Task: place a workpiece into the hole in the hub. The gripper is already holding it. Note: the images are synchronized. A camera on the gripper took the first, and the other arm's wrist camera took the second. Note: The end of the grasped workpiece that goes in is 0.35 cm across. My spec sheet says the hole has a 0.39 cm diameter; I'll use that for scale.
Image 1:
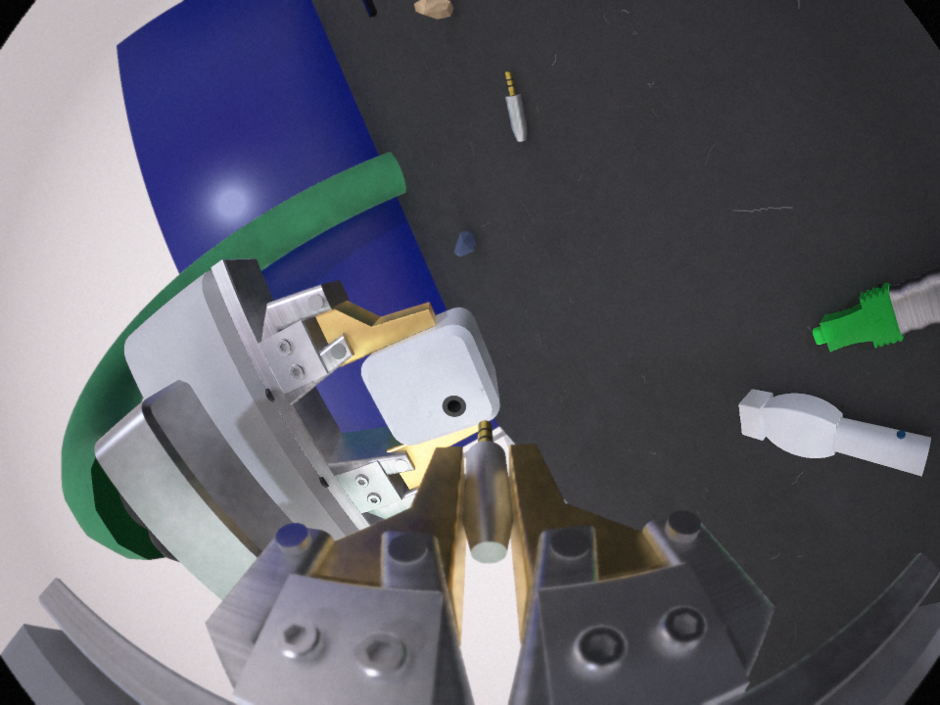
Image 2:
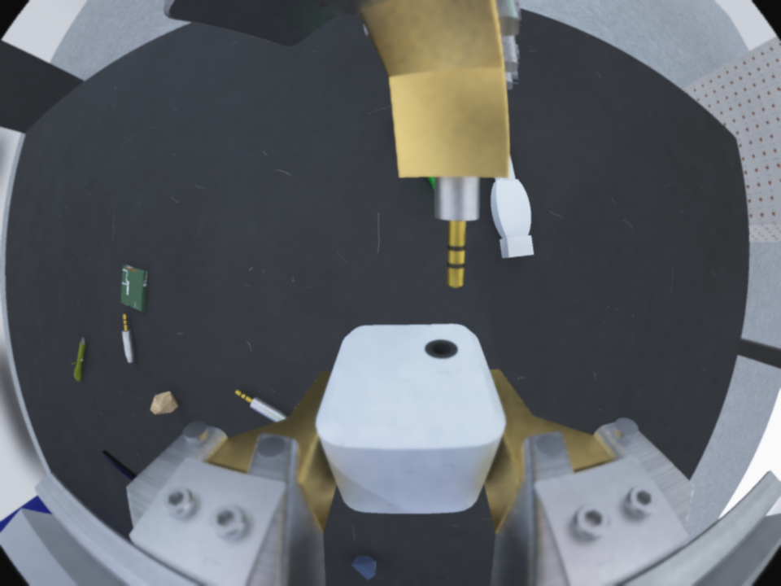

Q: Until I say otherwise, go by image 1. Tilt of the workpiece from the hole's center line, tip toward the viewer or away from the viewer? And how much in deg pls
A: 0°
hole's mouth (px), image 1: (454, 406)
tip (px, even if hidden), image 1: (484, 425)
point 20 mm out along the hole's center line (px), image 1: (448, 446)
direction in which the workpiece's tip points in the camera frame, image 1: [0.02, -0.30, 0.95]
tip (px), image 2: (455, 285)
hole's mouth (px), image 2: (441, 348)
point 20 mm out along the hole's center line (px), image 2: (445, 248)
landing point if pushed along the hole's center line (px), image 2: (452, 328)
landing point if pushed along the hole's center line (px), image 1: (484, 407)
